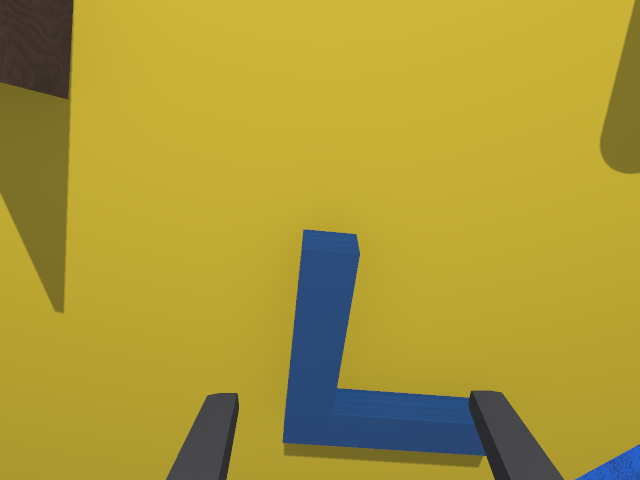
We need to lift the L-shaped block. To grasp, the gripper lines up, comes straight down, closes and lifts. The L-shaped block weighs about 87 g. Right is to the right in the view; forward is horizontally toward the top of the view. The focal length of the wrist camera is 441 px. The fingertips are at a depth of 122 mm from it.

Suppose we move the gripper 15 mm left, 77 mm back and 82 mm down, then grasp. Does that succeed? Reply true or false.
true

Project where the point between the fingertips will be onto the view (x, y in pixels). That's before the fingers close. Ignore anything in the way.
[307, 382]

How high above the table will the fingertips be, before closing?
10 mm

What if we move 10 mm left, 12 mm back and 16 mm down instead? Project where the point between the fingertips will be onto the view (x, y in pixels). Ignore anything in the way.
[317, 386]

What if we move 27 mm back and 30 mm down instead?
[345, 387]
